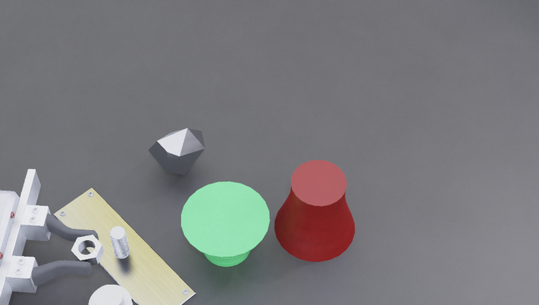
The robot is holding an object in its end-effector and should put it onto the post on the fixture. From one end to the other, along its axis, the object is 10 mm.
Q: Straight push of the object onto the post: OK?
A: Not yet. Shift the object 24.1 mm right and 14.5 mm farther from the camera. Then push it straight on.
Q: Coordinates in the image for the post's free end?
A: [117, 232]
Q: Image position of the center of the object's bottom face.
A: [88, 254]
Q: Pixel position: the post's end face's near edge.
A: [119, 238]
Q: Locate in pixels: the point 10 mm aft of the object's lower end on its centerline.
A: [86, 247]
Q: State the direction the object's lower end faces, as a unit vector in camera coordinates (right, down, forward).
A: [0.00, 0.59, 0.81]
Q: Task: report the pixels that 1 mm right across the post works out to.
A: 1.4
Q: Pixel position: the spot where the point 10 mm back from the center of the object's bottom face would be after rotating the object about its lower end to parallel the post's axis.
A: [86, 247]
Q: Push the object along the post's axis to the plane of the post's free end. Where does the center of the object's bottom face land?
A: [89, 257]
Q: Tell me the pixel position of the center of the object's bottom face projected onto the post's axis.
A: [116, 229]
